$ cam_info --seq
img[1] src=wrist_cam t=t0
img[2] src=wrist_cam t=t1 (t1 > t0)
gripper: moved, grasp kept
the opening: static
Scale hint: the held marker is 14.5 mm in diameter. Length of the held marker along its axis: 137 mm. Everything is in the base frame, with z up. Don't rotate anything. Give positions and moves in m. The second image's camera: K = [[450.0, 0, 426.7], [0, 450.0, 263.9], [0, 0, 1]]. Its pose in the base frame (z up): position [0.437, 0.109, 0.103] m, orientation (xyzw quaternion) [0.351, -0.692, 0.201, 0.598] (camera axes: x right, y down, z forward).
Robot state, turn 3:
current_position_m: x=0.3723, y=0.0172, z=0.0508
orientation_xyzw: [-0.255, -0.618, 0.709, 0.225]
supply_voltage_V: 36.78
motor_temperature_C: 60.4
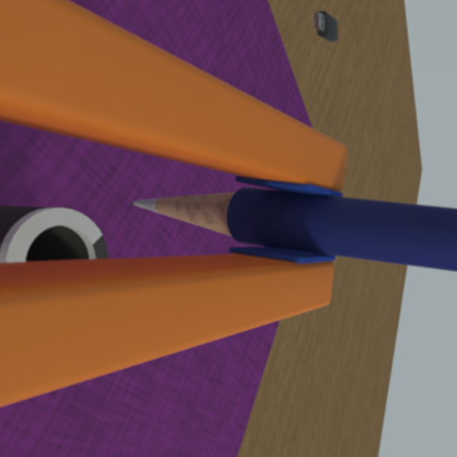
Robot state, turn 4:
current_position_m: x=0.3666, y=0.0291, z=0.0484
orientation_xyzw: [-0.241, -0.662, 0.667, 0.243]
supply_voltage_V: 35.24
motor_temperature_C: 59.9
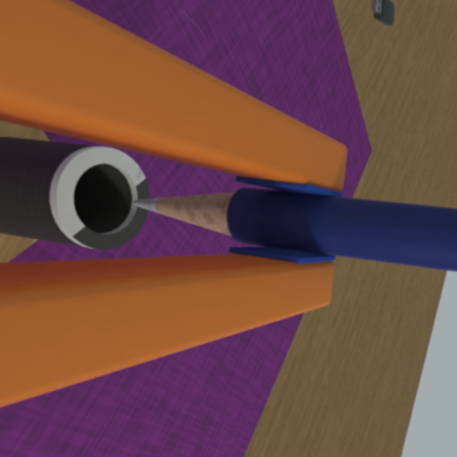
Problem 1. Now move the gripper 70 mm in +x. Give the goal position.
x=0.4366, y=0.0291, z=0.0484
